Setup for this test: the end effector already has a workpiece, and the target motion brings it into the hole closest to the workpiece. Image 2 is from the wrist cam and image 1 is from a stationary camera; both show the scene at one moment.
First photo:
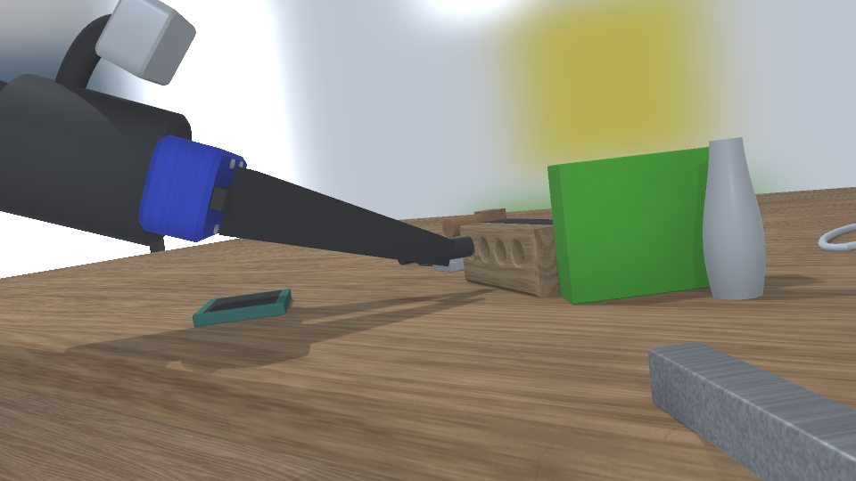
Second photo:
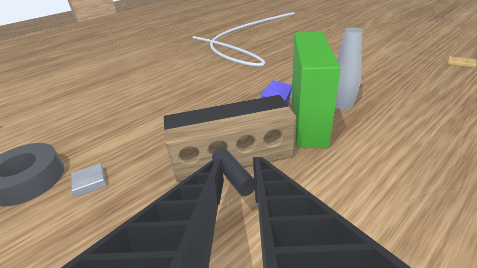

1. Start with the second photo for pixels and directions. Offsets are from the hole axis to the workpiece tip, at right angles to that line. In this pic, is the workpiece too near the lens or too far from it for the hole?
Too near
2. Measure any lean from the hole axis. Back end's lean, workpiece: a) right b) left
a
